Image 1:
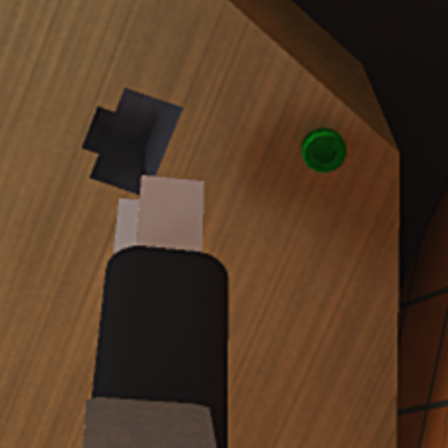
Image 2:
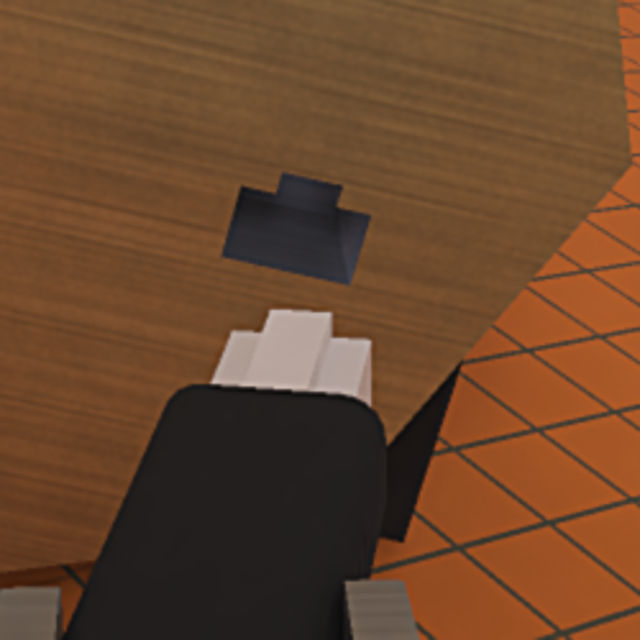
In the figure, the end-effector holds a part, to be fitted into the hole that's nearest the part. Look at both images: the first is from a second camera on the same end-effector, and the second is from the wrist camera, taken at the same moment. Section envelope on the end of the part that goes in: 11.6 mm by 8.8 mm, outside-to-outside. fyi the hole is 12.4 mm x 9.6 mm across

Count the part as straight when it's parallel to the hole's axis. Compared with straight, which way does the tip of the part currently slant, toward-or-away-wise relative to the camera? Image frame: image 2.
Away from the camera

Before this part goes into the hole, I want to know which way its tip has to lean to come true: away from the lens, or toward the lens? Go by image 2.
Toward the lens

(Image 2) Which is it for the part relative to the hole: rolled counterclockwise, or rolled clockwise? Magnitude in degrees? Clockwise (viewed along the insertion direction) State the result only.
Counterclockwise, 15.9 deg

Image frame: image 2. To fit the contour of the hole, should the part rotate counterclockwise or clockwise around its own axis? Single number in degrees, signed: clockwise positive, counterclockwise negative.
15.9

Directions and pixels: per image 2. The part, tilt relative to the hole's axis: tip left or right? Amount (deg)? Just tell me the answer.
Right, 12.1 deg

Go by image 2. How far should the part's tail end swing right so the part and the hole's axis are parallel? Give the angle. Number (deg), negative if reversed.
12.1

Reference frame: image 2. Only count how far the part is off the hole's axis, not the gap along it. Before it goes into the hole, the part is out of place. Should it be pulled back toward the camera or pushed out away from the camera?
Pulled back
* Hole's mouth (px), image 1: x=135, y=143
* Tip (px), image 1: x=168, y=220
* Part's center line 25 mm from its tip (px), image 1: x=158, y=382
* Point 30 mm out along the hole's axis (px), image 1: x=138, y=257
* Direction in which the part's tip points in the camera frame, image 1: [0.10, -0.50, 0.86]
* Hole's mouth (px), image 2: x=295, y=236
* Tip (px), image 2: x=302, y=370
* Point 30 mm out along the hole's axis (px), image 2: x=325, y=401
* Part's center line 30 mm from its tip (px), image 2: x=241, y=558
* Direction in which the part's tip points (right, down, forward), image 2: [0.23, -0.26, 0.94]
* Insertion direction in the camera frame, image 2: [0.01, -0.30, 0.95]
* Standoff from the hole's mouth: 18.8 mm
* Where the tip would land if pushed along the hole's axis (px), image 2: x=286, y=270
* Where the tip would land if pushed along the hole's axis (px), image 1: x=163, y=152
